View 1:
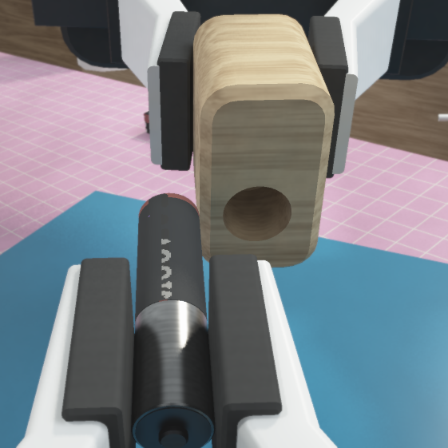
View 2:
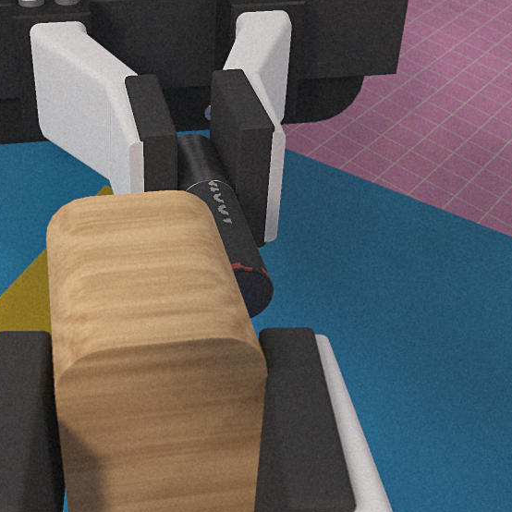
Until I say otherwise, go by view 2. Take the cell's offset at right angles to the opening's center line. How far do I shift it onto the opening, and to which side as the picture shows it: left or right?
15.9 mm to the left

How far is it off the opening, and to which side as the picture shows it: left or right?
15.9 mm to the right
